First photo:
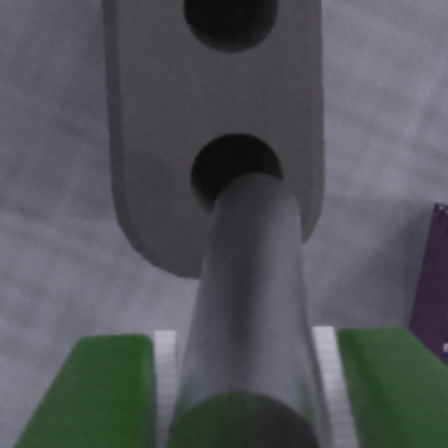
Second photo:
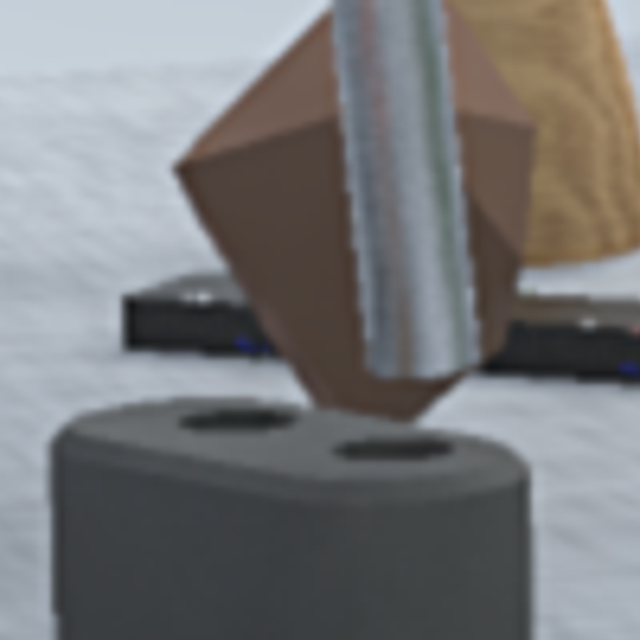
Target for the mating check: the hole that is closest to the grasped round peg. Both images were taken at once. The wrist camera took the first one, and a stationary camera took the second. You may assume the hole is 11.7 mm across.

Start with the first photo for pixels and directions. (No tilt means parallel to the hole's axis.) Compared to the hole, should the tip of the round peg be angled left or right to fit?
Left.

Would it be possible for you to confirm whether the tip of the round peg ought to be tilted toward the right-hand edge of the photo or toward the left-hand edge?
It ought to be tilted toward the left-hand edge.

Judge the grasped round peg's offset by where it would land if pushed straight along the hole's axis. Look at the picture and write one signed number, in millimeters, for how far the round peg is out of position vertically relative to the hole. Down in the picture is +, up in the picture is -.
+2.7 mm

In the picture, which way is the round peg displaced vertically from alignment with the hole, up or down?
Down
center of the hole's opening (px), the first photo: (236, 178)
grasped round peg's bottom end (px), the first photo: (256, 214)
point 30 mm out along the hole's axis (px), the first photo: (259, 241)
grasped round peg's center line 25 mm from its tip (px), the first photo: (253, 275)
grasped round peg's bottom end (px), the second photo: (424, 363)
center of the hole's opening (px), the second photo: (393, 449)
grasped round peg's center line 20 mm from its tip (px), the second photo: (402, 154)
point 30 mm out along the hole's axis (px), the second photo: (386, 131)
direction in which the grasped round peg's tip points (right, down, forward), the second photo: [0.10, 0.98, 0.19]
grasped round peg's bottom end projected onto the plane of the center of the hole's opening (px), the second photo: (426, 451)
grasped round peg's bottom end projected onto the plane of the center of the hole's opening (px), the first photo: (250, 198)

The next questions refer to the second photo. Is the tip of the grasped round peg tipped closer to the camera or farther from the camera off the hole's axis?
farther
